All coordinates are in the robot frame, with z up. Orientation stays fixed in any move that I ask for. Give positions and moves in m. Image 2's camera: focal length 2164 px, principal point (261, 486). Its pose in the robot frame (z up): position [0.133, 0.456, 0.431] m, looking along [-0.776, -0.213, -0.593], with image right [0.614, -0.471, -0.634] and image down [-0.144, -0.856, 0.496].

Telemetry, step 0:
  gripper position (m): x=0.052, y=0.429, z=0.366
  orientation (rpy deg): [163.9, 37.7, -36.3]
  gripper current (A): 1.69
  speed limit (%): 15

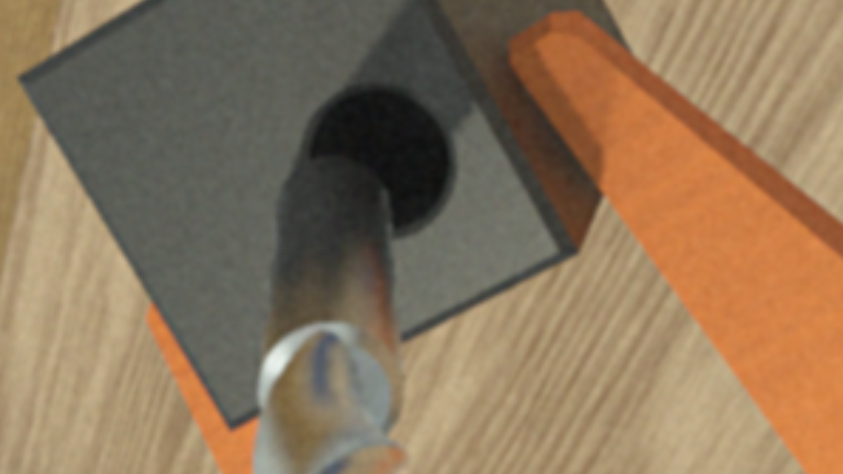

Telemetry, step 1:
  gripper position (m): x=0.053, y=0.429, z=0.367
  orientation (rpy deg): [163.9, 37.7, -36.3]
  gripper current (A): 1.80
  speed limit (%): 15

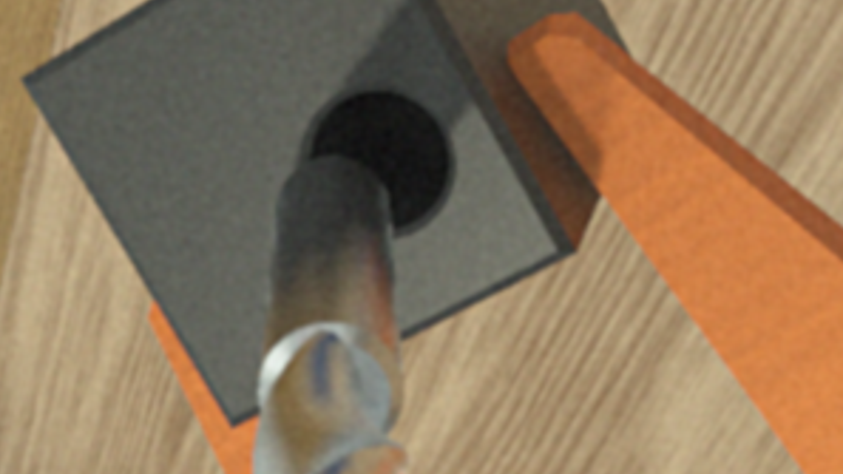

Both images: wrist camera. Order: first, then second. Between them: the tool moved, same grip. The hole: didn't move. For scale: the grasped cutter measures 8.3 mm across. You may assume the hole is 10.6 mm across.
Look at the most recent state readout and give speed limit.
15%
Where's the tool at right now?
x=0.053, y=0.429, z=0.367
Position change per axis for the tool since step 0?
x=0.001, y=0.000, z=0.001
